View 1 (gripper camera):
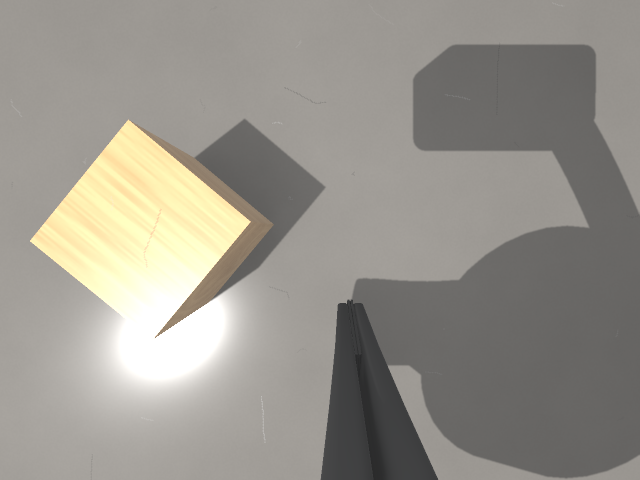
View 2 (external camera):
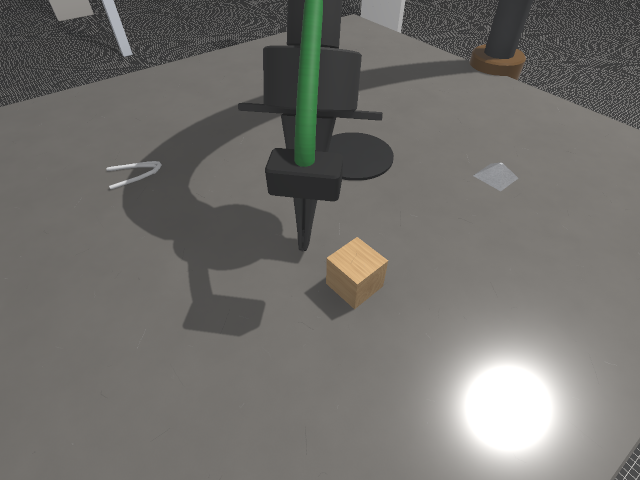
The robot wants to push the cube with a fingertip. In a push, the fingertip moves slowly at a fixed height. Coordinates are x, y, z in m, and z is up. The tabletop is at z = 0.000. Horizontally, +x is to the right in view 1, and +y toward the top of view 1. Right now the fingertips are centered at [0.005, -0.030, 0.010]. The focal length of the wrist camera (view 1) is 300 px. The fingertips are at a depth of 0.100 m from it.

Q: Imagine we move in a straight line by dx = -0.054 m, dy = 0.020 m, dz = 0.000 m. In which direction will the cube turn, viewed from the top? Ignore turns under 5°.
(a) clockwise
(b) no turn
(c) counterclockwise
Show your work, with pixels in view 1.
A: The push goes from [348, 319] to [185, 260].
In view 1, it goes mostly left.
The center of mass is at [177, 231]. Projected to the push's height, it's at [189, 230].
The push's line passes below the center of mass.
Pushing left, below the center of mass, turns it clockwise.
Answer: a

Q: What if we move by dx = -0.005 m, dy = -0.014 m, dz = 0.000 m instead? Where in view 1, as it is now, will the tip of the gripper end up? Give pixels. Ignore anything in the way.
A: [332, 362]

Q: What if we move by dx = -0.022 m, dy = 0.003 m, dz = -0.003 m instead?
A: [284, 309]
